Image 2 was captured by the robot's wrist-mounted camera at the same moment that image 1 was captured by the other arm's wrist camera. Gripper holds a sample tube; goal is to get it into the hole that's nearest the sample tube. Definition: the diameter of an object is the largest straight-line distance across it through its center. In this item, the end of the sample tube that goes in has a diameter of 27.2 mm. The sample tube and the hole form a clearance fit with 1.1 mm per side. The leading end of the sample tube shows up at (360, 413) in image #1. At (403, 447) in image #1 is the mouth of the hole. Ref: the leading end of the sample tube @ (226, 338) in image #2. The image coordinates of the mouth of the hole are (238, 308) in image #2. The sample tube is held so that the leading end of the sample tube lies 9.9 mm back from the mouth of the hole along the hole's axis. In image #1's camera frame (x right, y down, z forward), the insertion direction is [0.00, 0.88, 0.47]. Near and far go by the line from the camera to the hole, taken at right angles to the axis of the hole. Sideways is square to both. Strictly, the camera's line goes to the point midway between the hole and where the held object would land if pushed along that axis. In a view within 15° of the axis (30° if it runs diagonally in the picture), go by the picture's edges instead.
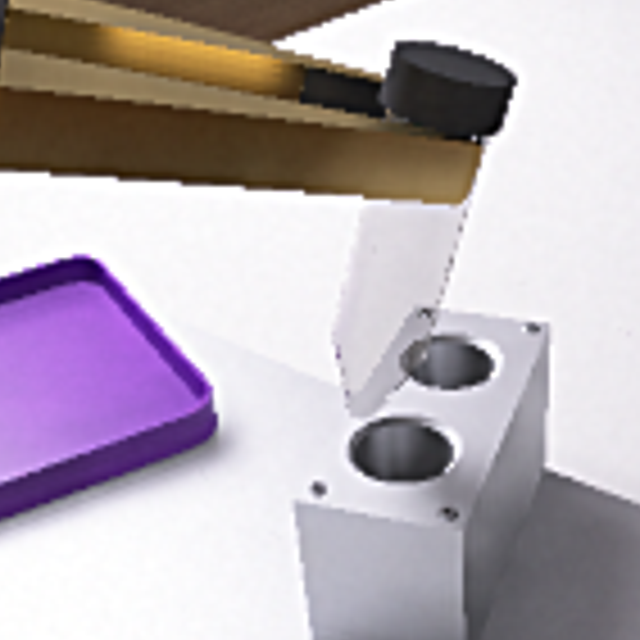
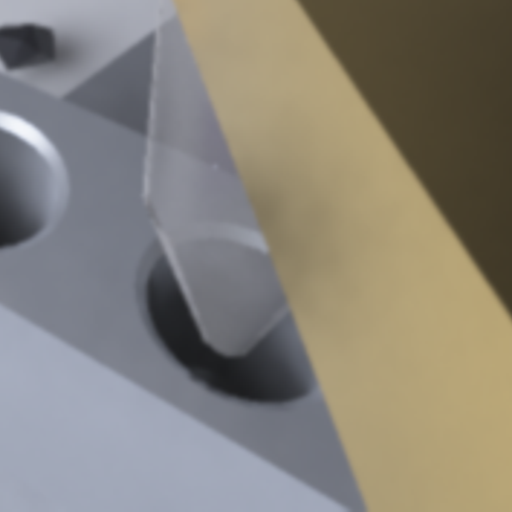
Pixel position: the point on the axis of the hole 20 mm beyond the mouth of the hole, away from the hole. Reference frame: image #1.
(400, 391)
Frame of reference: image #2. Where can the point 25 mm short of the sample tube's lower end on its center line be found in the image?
(241, 209)
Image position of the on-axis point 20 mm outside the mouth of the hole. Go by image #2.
(259, 240)
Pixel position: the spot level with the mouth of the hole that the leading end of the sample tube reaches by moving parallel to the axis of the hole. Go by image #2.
(216, 370)
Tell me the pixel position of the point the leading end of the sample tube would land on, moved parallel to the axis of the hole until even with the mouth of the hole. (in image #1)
(362, 441)
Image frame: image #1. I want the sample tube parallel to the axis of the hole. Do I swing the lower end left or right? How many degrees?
Right, 15.7°
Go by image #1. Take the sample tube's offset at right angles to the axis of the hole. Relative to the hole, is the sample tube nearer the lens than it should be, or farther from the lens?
Farther
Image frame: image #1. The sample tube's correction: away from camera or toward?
Toward the camera.
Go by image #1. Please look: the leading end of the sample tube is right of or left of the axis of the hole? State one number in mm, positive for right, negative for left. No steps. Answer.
-11.8
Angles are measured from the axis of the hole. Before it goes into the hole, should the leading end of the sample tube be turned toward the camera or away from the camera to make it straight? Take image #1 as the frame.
away
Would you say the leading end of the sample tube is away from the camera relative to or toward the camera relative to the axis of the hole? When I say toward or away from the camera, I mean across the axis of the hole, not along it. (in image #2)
Toward
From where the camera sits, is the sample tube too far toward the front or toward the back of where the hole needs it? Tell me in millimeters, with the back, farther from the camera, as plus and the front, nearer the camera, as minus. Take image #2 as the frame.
-12.6 mm
